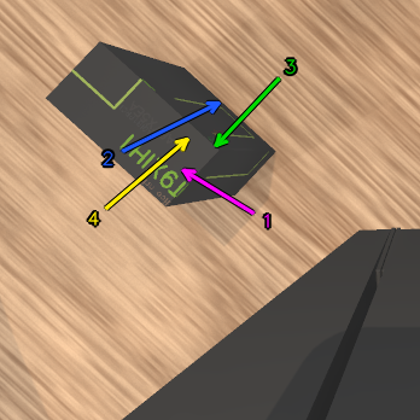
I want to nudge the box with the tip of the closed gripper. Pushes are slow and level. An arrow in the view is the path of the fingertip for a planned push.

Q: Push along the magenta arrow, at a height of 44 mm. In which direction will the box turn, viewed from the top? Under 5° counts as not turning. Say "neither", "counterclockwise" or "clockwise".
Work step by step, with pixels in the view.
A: The push goes from (252, 212) to (183, 170).
In the view, it goes mostly left.
The center of mass is at (176, 128). Projected to the push's height, it's at (167, 127).
The push's line passes below the center of mass.
Pushing left, below the center of mass, turns it clockwise.
Answer: clockwise
